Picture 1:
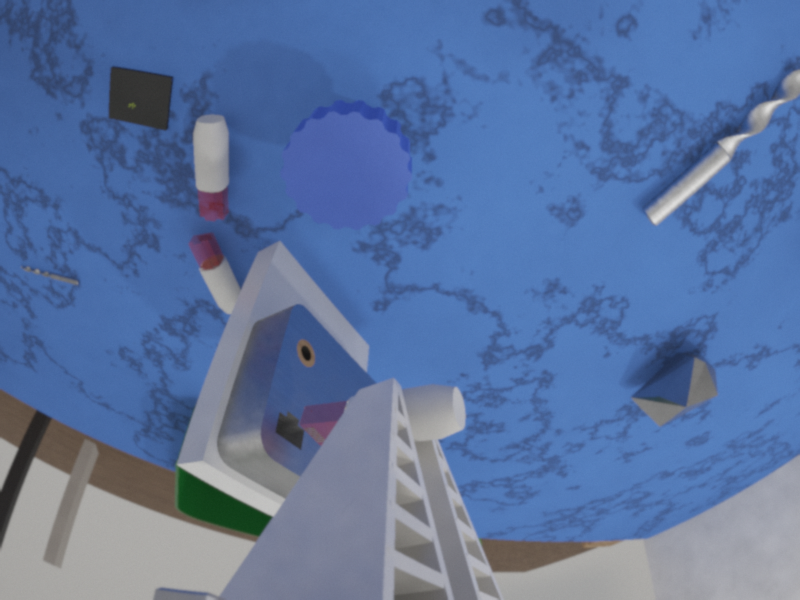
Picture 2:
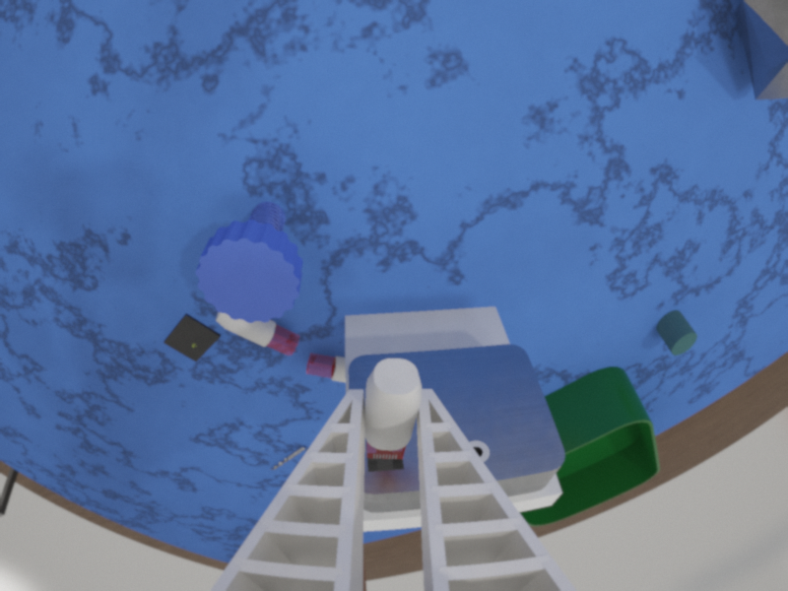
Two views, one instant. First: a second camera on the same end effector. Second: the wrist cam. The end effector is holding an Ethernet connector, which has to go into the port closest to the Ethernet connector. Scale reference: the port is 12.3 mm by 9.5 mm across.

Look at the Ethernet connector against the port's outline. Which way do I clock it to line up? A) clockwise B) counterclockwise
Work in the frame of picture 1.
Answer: B

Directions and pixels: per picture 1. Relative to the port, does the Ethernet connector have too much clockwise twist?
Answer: Yes.

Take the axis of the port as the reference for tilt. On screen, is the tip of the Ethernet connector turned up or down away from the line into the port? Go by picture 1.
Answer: up

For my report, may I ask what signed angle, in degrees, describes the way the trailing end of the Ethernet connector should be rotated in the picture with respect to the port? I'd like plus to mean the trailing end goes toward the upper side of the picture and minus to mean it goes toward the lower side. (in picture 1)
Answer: +7°

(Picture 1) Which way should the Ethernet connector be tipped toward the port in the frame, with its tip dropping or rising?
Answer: dropping
